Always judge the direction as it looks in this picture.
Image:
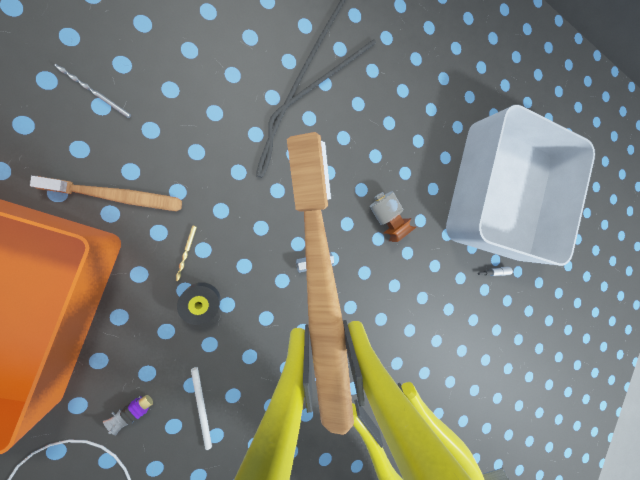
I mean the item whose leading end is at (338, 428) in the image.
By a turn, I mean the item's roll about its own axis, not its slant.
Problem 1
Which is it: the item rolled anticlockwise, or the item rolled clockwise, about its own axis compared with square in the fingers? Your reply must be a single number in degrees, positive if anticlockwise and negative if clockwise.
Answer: -18
